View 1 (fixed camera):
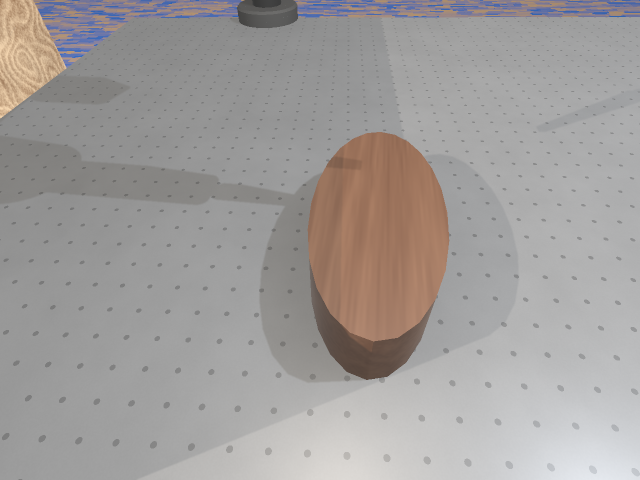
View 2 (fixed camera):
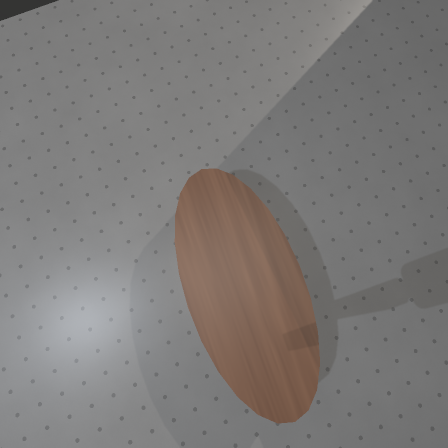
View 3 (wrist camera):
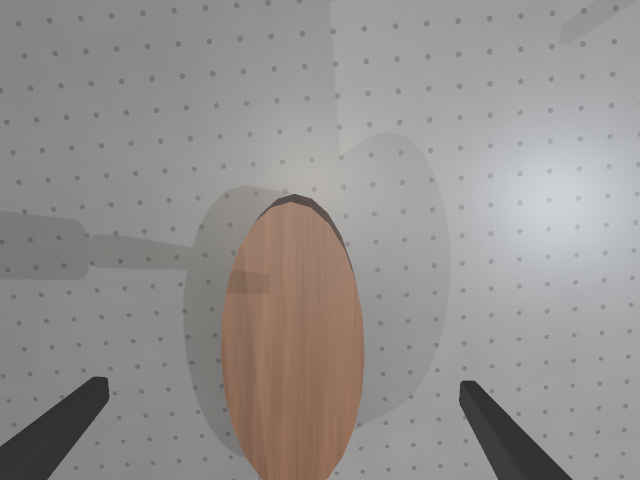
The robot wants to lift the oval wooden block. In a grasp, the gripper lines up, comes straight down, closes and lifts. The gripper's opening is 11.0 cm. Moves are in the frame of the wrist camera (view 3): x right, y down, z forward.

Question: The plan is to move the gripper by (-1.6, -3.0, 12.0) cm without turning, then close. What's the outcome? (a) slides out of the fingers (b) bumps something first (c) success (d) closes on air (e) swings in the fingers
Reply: c

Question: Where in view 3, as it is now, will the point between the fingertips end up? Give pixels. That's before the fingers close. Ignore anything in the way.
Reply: (272, 270)

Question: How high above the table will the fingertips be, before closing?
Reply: 0.9 cm
